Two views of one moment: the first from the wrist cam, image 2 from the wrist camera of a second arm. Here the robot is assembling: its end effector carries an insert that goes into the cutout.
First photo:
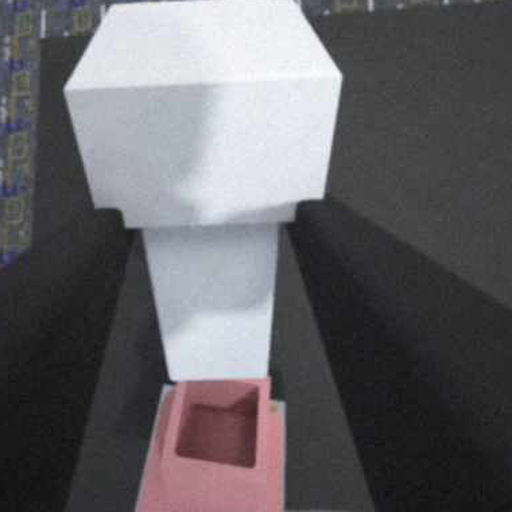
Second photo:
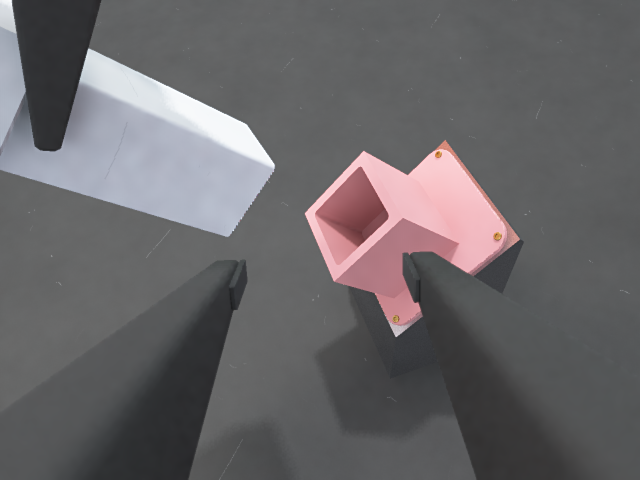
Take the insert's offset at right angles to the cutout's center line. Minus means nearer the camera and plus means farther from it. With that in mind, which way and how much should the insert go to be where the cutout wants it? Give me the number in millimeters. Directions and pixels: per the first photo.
-4.8 mm
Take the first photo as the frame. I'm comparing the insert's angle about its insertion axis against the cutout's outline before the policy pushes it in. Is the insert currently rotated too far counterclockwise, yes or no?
Yes.
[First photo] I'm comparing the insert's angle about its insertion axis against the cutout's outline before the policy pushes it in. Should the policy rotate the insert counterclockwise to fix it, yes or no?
No.
